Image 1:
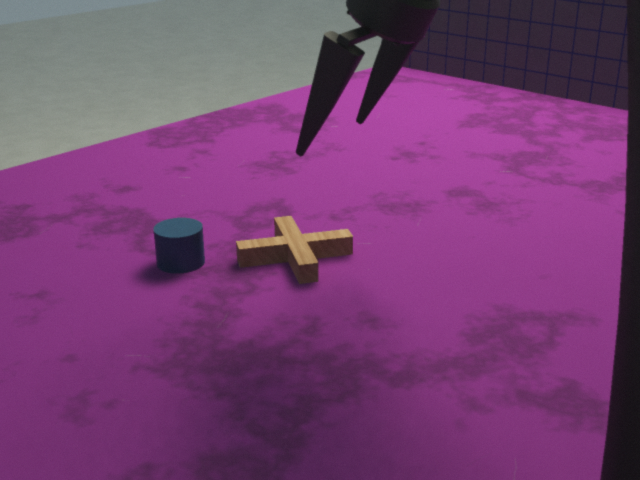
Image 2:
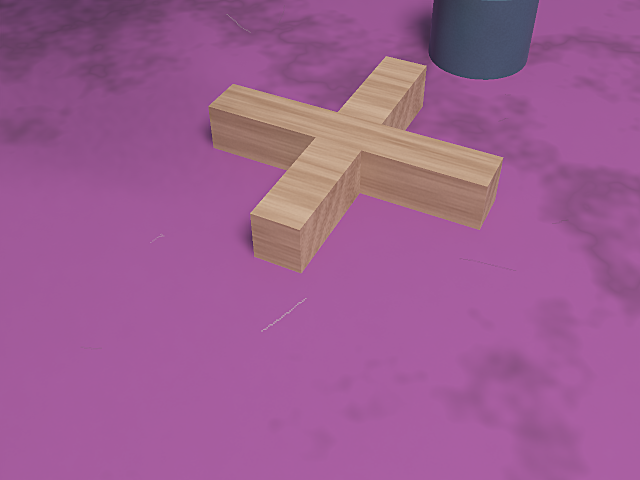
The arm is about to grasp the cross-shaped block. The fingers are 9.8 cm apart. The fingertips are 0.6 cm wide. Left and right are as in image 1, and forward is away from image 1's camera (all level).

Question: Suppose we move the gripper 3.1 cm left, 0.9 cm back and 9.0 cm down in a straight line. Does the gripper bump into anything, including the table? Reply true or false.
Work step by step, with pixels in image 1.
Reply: Path of the gripper's tip: (330, 137) to (295, 238)
Height above the table: 12.2 cm to 3.2 cm
Nothing is in the way.
Answer: false
